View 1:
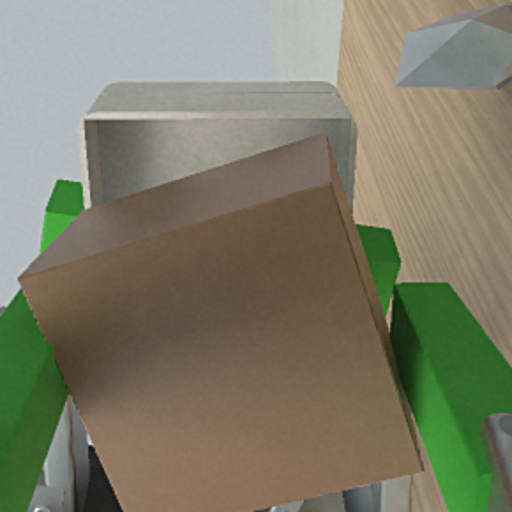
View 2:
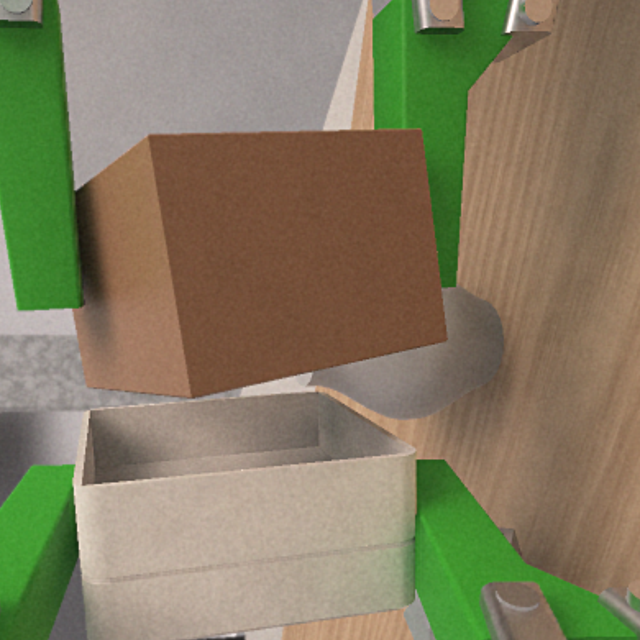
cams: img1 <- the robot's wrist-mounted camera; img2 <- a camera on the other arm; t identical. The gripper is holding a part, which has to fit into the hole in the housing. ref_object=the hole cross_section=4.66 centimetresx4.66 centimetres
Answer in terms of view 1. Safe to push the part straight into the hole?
No. Swing the part's back end 5.7° right and 5.2° farther from the camera, pivoting on its leading end. Roll it 19.3° clockwise, as seen from its back end. Move the part 4 mm left and 4 mm closer to the camera. Then slide it straight in.
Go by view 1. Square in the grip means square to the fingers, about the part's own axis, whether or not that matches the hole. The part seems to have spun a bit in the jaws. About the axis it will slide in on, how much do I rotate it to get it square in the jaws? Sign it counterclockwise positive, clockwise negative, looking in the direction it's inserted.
-19.0°
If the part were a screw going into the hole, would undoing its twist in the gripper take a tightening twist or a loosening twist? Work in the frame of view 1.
It would take a tightening twist of 19.0 degrees.
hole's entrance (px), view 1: [219, 240]
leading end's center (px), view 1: [244, 285]
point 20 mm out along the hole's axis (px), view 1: [217, 292]
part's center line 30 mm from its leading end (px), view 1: [225, 372]
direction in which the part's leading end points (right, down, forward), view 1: [0.09, -0.30, 0.95]
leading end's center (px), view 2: [253, 366]
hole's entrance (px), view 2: [226, 428]
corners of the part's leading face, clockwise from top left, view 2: [86, 388], [290, 347], [447, 341], [191, 399]
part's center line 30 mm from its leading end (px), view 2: [224, 180]
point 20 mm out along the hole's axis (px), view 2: [220, 310]
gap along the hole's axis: 11 mm
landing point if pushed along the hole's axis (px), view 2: [256, 431]
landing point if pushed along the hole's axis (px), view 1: [243, 258]
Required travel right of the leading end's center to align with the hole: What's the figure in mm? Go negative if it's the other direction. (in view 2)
-5
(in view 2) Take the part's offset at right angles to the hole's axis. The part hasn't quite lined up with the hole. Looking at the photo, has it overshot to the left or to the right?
It has overshot to the right.
